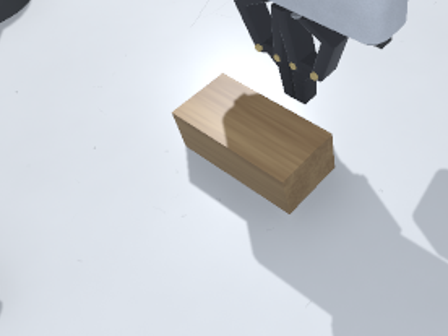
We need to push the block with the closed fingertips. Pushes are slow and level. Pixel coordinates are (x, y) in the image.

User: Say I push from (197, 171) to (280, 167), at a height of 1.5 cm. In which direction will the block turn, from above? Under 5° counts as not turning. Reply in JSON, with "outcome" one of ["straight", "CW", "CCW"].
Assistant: {"outcome": "CCW"}
